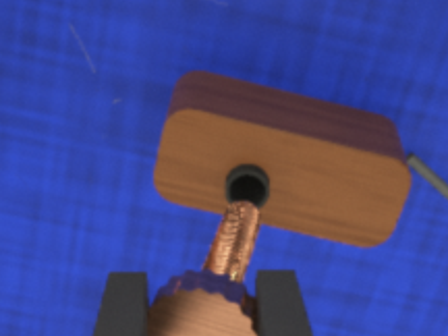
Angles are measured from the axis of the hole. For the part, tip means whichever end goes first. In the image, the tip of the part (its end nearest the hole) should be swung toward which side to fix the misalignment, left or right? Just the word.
left

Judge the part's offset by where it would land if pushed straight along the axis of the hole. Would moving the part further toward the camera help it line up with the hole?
No
